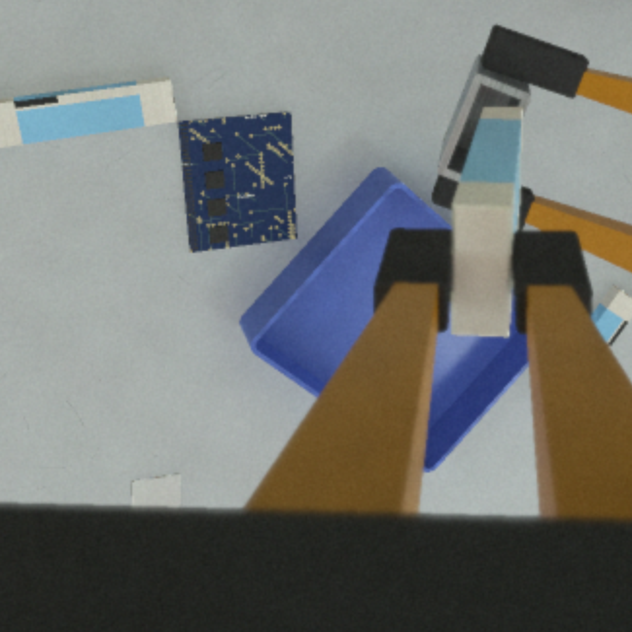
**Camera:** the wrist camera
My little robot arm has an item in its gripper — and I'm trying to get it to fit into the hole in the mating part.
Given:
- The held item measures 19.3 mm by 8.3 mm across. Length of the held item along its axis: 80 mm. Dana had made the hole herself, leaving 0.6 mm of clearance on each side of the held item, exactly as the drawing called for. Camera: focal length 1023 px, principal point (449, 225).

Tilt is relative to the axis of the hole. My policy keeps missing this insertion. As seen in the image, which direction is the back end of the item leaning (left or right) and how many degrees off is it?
Left, 2.9 degrees

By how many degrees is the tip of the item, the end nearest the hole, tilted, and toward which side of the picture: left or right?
2.9° to the right

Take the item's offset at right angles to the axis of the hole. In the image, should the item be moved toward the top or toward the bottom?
Top

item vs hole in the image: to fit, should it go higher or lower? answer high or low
high

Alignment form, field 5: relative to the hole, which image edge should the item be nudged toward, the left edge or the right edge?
Left edge

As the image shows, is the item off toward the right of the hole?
Yes

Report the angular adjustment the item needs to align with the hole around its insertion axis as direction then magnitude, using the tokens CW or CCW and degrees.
CW 21.2

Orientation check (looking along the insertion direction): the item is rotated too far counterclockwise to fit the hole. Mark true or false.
True

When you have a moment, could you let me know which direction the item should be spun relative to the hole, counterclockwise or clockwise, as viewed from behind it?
Clockwise
